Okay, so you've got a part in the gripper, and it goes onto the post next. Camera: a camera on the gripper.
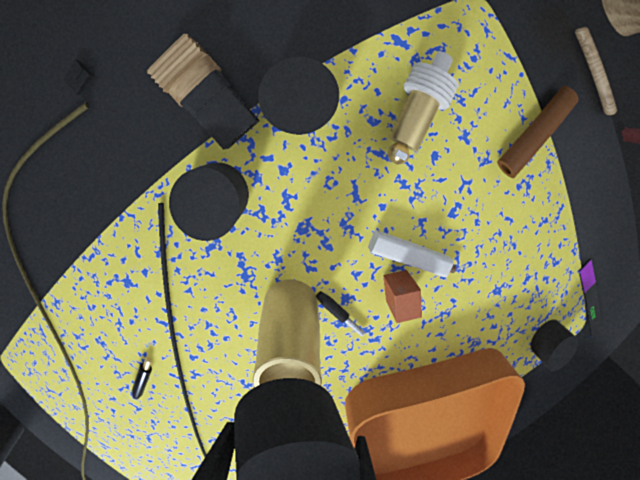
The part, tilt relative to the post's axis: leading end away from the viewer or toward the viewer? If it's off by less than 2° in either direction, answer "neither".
away
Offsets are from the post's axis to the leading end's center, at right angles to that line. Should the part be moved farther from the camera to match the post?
Yes
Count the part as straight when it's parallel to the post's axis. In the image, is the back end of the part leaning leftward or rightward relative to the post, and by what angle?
Rightward, 9.1°
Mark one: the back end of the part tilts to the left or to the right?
right
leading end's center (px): (285, 416)
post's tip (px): (287, 383)
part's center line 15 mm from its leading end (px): (292, 447)
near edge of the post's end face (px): (288, 359)
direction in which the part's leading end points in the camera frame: [-0.23, -0.23, 0.95]
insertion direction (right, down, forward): [-0.06, -0.32, 0.94]
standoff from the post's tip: 26 mm
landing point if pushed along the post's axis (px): (287, 367)
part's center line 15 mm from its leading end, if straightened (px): (284, 450)
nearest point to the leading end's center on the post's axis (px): (285, 431)
